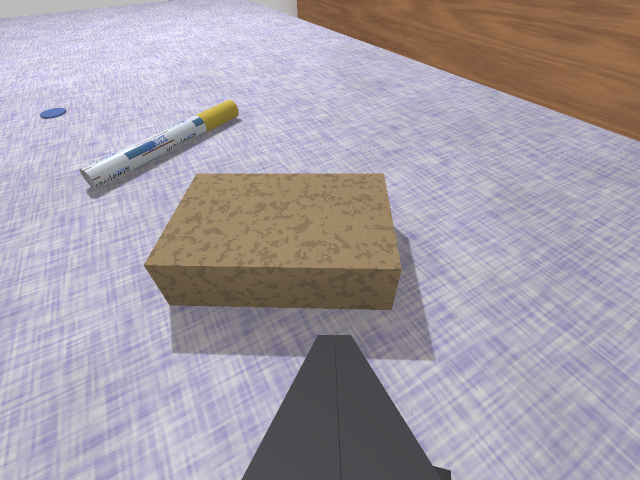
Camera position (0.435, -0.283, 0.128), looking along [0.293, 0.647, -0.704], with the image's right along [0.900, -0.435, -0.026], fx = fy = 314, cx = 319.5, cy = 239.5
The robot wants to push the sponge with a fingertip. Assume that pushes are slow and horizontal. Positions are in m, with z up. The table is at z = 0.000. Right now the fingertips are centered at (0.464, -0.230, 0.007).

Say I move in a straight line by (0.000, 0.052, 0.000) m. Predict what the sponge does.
It slides along with almost no turn.
